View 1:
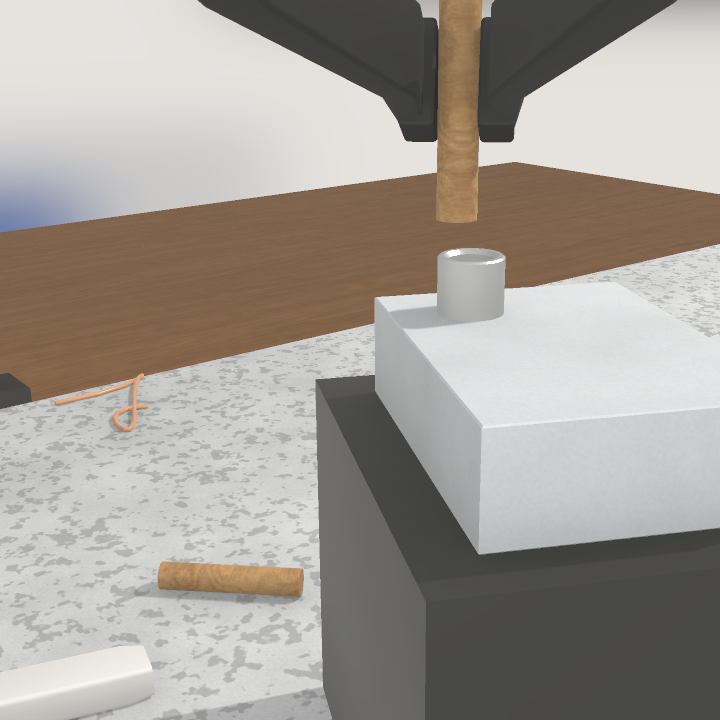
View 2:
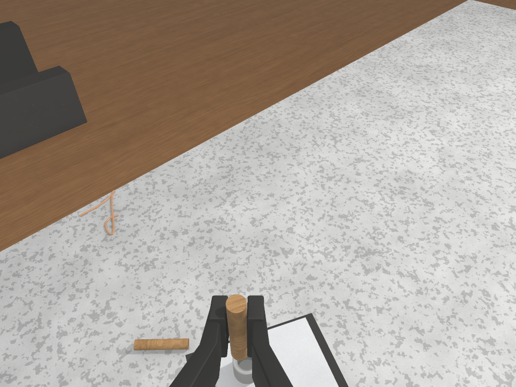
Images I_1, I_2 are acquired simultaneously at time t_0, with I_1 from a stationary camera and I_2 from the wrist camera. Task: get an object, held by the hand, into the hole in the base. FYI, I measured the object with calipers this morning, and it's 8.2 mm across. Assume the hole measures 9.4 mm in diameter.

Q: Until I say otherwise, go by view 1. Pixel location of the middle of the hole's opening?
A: (471, 255)

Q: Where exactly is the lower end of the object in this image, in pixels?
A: (456, 218)

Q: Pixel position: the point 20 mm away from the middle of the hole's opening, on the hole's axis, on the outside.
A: (473, 155)

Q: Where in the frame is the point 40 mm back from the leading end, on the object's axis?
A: (460, 11)

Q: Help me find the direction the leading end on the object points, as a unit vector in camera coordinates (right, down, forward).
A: [0.01, 0.95, 0.32]

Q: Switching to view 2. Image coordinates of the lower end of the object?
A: (239, 351)

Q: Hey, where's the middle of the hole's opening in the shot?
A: (246, 359)

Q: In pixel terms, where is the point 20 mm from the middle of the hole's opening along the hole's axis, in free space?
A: (245, 339)

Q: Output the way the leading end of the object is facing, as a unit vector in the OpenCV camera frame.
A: [0.00, 0.73, 0.69]

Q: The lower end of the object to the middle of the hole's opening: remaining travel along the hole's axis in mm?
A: 7 mm

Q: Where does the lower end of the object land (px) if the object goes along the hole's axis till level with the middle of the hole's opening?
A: (240, 358)

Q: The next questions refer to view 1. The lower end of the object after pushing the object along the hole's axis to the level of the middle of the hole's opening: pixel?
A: (456, 254)

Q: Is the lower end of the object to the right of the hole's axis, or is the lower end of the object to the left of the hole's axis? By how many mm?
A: Left, 3 mm

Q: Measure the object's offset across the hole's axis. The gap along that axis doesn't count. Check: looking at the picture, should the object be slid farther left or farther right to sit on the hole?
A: Farther right

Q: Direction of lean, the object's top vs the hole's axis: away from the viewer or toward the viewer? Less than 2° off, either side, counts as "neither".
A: neither
